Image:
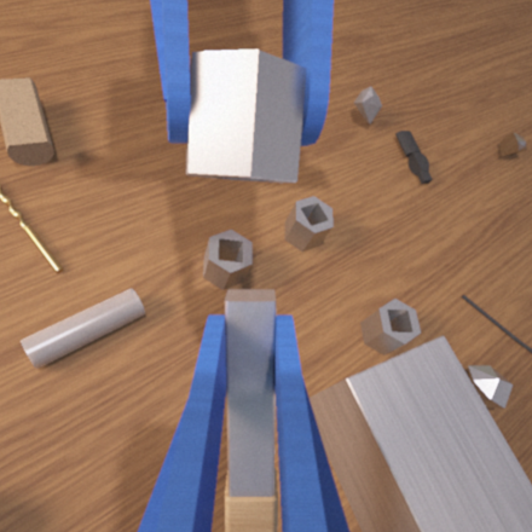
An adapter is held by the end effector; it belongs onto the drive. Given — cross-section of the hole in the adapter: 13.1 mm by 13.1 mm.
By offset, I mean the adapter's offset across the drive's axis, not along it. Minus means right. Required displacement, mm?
-2.5 mm
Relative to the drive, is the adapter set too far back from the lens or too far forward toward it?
Too far forward toward the lens, 9.4 mm.
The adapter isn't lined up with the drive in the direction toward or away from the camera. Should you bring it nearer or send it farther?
Farther
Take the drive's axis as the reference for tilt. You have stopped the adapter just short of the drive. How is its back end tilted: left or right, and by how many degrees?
Right, 4°
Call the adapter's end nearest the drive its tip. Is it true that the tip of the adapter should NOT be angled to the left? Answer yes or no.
yes
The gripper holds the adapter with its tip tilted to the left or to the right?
The tip is tilted to the left.
